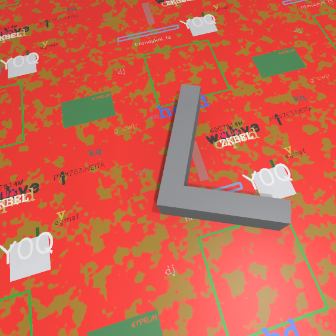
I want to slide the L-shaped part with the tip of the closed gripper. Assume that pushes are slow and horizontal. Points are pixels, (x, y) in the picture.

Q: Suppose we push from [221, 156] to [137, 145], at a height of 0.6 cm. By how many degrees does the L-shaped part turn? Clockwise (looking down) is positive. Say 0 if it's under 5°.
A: -27
